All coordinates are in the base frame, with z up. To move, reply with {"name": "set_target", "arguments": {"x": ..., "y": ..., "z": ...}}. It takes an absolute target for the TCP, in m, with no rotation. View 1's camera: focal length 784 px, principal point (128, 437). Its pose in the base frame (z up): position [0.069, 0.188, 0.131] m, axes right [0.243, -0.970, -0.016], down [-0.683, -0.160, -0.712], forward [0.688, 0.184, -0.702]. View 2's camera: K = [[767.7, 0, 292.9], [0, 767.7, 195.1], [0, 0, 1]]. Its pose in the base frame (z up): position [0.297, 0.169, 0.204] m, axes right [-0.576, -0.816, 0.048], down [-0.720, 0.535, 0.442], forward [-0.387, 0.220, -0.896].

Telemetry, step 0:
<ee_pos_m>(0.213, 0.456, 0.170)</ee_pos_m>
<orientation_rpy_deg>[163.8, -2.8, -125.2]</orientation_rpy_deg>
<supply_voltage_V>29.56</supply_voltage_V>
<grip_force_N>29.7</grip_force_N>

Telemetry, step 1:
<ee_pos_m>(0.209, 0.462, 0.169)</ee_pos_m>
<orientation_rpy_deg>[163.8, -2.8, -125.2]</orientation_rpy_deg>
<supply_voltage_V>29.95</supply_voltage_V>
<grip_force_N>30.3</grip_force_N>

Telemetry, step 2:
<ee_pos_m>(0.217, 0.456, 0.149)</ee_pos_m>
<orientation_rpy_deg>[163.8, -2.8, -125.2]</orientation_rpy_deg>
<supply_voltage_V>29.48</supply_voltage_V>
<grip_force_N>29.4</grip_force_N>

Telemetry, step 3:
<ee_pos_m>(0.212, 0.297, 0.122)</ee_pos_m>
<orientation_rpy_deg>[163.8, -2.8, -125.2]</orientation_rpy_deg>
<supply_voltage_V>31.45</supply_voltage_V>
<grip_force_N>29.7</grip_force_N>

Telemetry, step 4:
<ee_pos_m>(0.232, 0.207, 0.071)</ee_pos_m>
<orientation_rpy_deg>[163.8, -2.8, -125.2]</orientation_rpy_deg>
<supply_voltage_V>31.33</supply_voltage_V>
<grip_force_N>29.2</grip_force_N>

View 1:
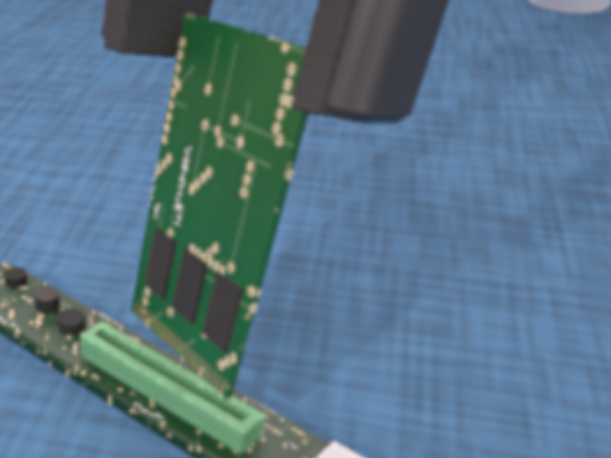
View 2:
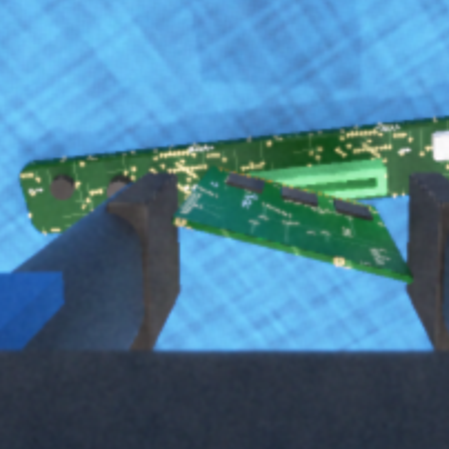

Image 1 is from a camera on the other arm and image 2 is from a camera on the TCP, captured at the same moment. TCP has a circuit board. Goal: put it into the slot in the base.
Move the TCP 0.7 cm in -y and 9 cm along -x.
{"name": "set_target", "arguments": {"x": 0.142, "y": 0.200, "z": 0.071}}
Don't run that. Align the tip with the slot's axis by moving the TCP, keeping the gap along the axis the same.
{"name": "set_target", "arguments": {"x": 0.229, "y": 0.209, "z": 0.071}}
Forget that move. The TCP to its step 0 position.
{"name": "set_target", "arguments": {"x": 0.213, "y": 0.456, "z": 0.170}}
